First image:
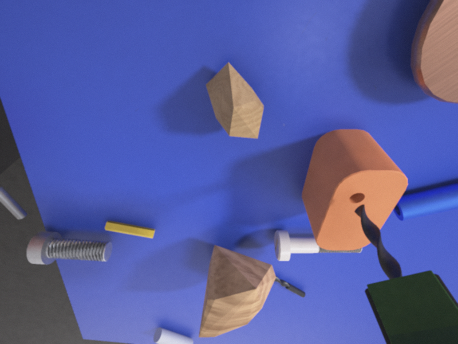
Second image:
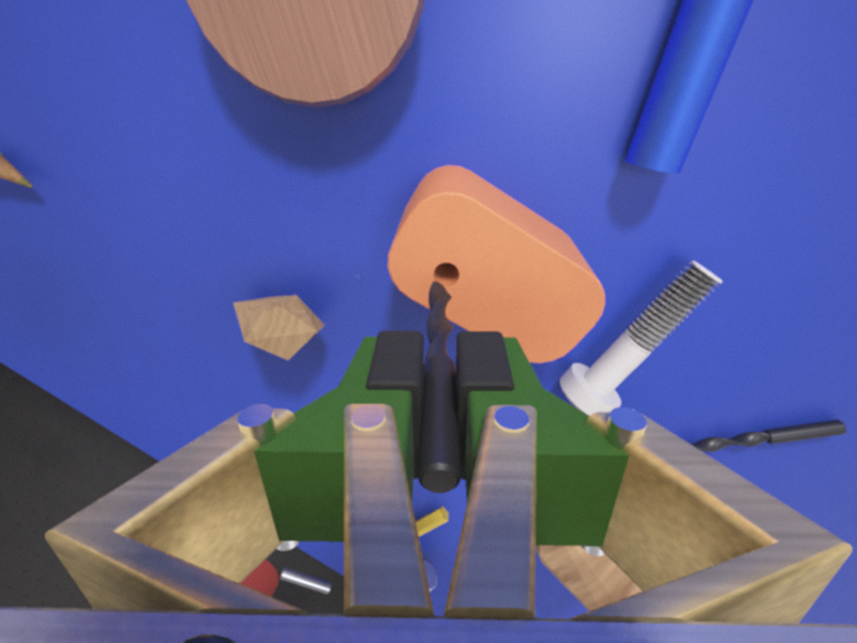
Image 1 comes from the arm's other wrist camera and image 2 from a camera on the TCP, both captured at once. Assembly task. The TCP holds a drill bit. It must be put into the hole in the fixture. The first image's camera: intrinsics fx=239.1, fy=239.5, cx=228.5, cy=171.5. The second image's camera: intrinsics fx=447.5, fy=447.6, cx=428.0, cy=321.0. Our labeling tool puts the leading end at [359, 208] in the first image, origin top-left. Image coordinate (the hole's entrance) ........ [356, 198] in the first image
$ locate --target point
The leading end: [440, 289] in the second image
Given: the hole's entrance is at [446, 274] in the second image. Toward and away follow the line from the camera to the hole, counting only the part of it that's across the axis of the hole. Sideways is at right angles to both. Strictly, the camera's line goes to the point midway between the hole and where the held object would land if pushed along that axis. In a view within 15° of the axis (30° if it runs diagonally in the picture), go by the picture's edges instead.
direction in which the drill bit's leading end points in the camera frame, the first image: [0.00, -0.65, 0.76]
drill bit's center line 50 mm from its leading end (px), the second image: [439, 416]

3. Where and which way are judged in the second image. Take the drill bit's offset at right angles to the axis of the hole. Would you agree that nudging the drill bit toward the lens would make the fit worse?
No

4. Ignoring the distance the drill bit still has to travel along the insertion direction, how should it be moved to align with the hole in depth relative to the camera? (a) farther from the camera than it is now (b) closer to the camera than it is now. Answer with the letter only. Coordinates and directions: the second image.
b
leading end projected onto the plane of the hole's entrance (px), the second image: [440, 278]
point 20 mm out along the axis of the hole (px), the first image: [375, 231]
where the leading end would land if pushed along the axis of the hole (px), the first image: [353, 197]
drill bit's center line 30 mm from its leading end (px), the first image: [392, 270]

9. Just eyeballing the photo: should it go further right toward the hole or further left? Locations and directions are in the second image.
It should go further right.

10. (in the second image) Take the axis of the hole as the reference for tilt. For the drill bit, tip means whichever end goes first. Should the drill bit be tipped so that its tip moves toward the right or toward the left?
Its tip should move toward the right.

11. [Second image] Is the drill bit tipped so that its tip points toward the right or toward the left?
Its tip points toward the left.
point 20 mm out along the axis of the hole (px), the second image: [444, 307]

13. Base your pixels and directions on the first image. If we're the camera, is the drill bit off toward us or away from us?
toward us
